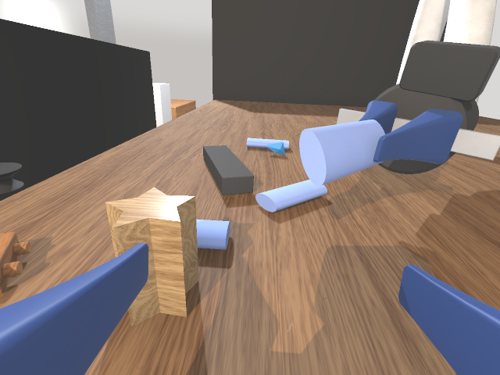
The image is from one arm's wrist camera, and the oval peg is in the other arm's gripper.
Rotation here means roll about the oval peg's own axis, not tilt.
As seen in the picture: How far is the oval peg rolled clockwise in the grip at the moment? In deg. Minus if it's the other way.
-29
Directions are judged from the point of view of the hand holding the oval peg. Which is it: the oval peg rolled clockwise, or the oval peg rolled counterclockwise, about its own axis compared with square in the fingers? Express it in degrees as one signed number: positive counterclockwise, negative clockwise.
-29
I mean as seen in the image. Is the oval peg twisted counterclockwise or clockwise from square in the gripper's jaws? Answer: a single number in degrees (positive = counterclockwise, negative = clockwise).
+29
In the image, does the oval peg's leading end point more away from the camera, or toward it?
toward
